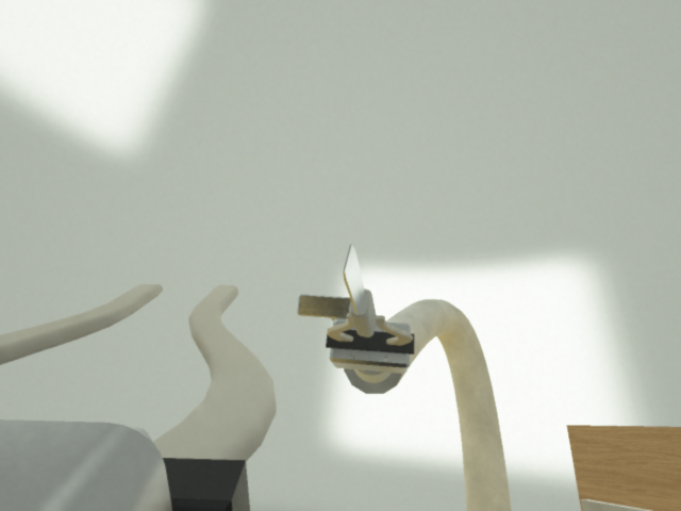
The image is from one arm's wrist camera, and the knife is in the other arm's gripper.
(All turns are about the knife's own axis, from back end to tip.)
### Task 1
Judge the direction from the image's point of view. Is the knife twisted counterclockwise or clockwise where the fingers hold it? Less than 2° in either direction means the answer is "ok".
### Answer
clockwise
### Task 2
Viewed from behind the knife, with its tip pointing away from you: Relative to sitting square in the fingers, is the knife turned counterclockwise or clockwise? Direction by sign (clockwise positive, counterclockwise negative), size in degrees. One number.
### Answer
-8
